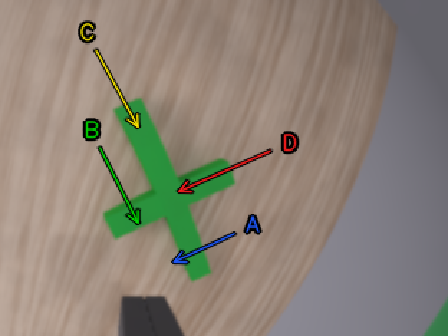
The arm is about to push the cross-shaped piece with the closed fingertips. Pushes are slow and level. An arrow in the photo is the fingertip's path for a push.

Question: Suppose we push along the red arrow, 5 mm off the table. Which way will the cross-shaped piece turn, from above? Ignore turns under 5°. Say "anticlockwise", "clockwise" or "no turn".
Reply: no turn
